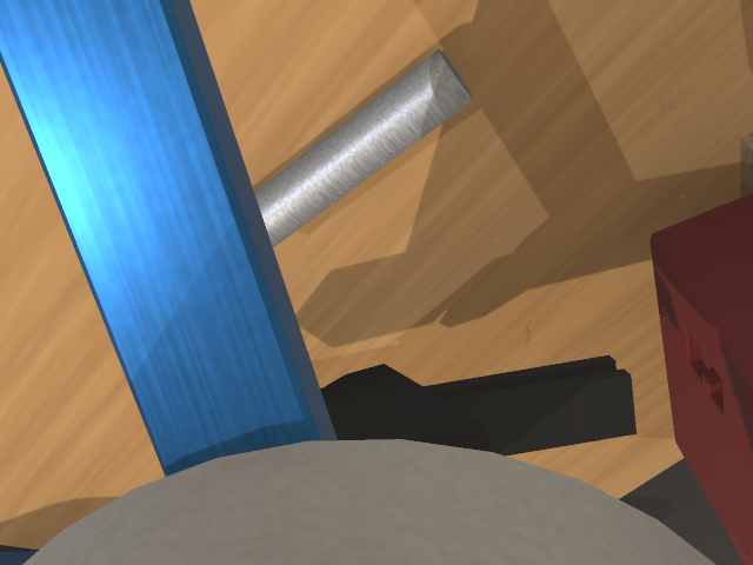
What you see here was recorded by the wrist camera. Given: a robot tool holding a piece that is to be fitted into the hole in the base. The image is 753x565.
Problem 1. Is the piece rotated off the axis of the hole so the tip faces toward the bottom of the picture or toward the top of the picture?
down

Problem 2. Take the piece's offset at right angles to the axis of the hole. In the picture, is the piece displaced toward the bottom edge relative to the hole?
No

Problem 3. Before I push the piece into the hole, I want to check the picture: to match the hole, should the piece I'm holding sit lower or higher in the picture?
lower

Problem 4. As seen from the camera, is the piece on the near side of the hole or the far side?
near

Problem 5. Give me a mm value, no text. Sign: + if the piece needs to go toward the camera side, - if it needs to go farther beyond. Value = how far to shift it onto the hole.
-2.6

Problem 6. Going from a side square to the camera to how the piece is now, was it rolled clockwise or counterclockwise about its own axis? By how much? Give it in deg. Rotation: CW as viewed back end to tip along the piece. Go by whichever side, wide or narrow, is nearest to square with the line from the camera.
clockwise, 24°

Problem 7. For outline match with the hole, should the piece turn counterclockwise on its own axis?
no

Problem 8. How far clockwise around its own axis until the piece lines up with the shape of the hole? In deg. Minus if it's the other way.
34

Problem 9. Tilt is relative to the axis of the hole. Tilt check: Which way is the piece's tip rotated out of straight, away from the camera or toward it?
The tip is rotated 10° away from the camera.
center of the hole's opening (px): (704, 371)
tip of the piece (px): (622, 393)
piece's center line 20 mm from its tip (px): (496, 414)
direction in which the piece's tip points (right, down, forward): [0.99, -0.17, -0.01]
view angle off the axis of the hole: 77°
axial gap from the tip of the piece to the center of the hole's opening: 13.1 mm
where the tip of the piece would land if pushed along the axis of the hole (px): (703, 362)
